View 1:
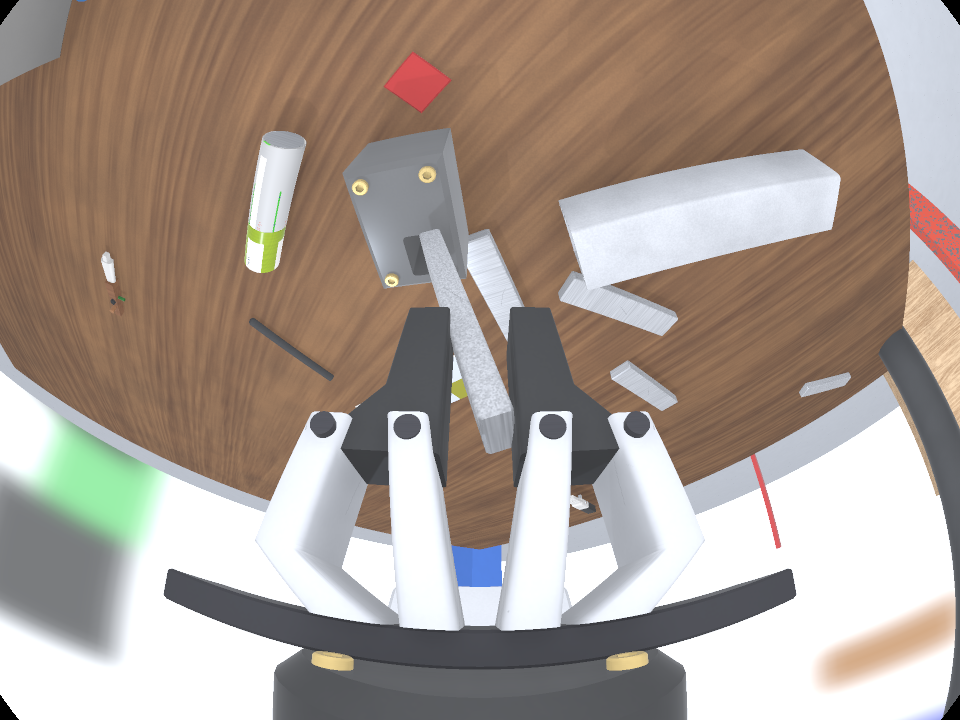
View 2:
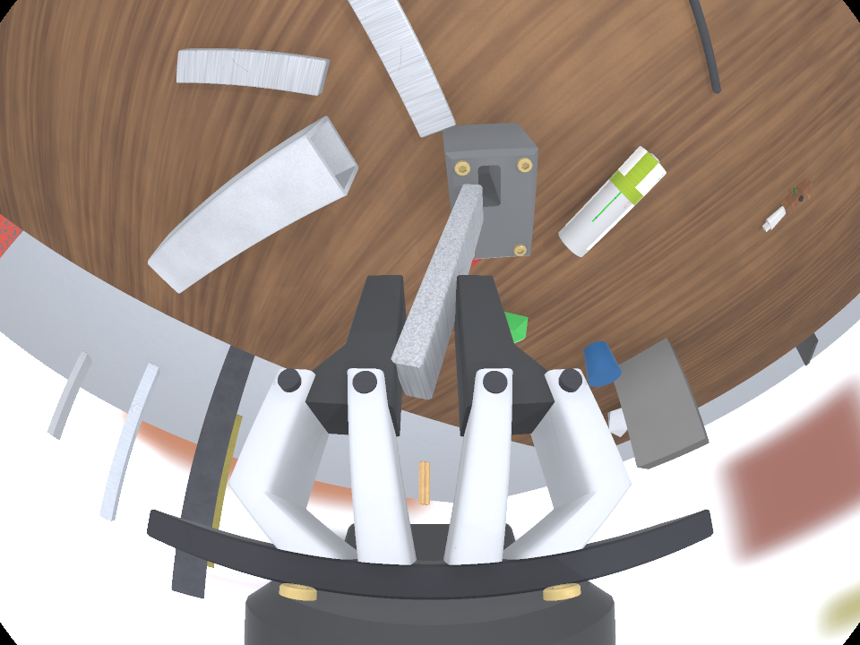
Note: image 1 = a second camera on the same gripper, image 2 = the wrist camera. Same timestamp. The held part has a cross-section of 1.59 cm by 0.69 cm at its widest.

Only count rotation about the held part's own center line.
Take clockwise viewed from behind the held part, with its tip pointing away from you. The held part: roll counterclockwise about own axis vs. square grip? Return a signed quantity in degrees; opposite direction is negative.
7
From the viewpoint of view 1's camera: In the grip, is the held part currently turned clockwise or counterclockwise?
Counterclockwise
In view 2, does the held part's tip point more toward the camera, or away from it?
Away
